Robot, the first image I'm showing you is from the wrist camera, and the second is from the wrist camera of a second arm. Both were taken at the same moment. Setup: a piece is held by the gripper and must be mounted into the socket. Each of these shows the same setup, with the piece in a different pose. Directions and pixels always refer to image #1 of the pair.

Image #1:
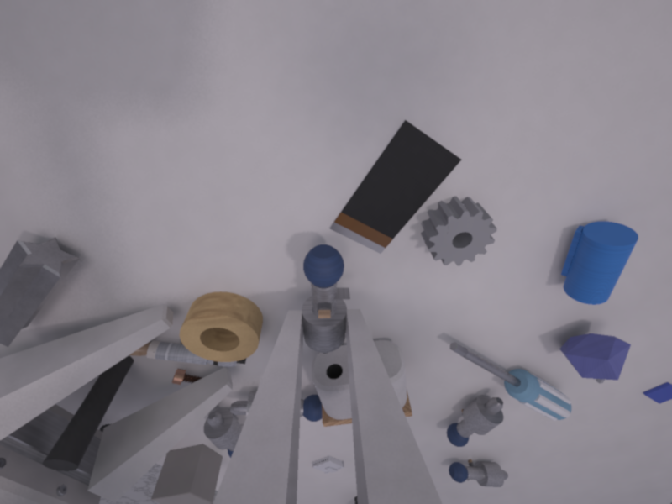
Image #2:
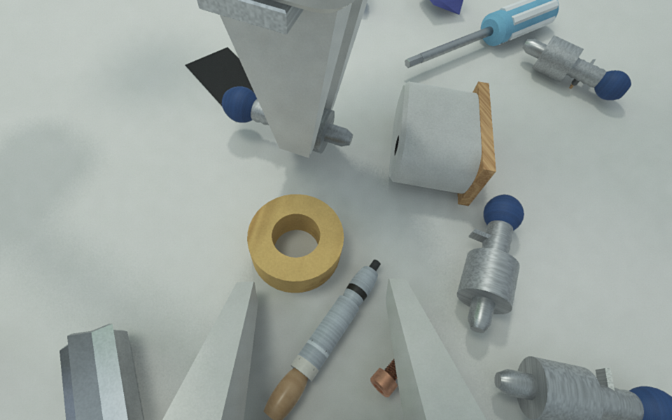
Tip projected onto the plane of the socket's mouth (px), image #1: (332, 371)
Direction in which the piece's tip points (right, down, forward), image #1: [-0.01, 0.80, 0.60]

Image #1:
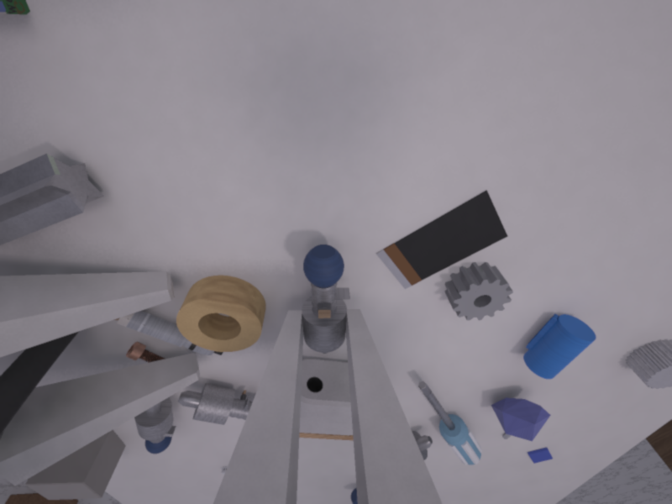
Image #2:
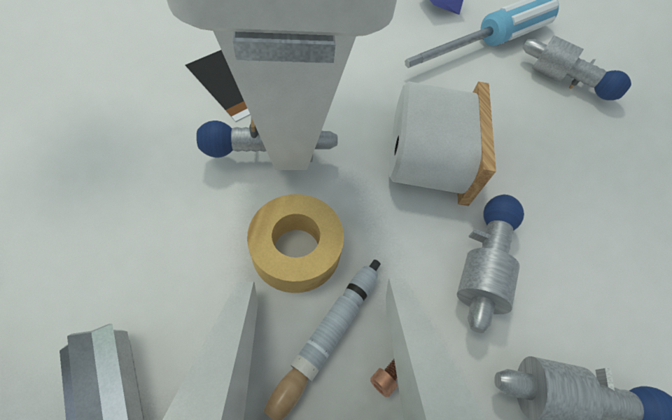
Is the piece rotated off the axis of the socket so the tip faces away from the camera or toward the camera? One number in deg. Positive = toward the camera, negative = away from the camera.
-4
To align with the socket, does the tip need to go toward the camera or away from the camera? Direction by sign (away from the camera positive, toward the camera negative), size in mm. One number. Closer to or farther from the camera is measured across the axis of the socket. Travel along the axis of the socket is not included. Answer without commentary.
-3.5
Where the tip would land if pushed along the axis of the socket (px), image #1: (315, 378)
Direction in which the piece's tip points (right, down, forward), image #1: [-0.01, 0.80, 0.60]

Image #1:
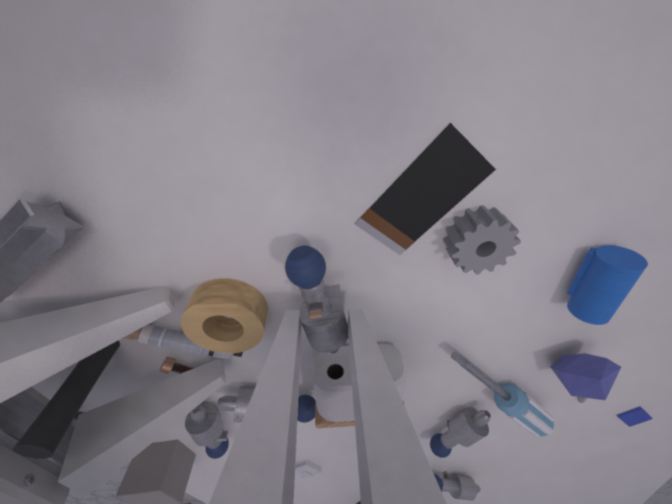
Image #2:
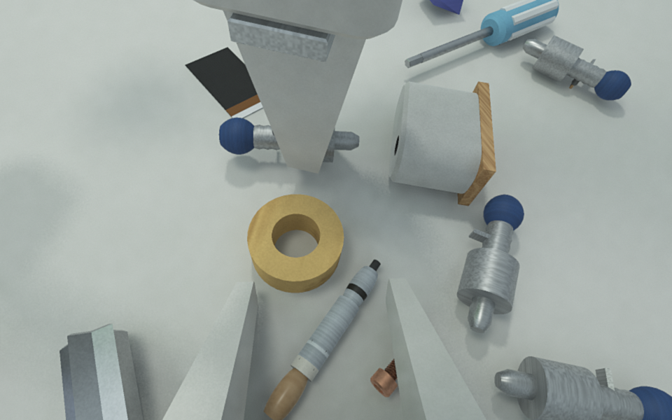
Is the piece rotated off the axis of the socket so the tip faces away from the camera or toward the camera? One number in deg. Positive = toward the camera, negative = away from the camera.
1
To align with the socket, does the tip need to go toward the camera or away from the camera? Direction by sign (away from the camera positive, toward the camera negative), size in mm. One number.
-1.8
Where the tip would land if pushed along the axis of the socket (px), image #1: (335, 368)
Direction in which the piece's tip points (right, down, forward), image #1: [0.20, 0.79, 0.58]
